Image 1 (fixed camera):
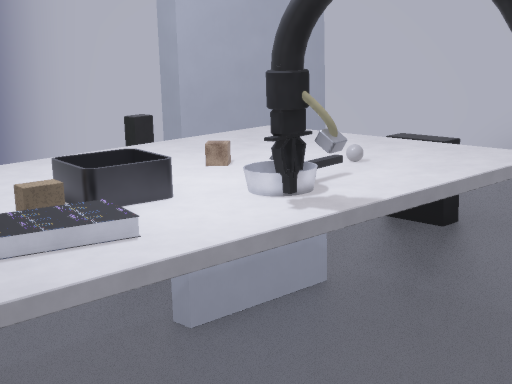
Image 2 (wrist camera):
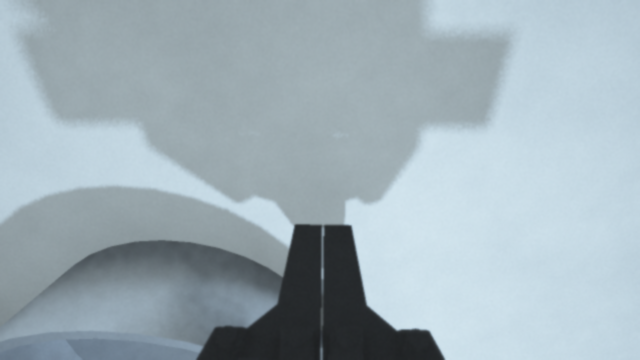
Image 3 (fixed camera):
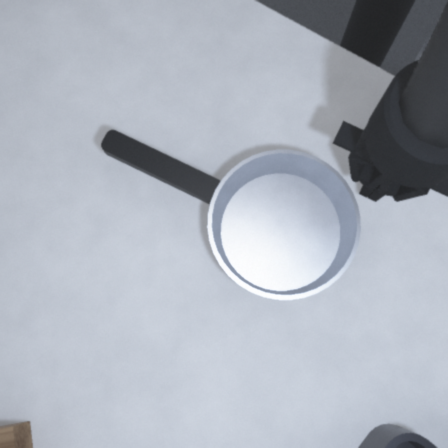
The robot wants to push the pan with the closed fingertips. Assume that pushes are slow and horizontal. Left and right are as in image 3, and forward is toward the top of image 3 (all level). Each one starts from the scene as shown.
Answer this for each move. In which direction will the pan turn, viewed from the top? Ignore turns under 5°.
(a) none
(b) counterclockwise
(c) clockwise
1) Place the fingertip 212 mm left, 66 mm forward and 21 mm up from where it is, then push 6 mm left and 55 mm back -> b
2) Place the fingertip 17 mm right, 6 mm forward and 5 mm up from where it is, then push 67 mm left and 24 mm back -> a
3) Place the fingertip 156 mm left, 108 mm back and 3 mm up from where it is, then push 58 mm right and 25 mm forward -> b
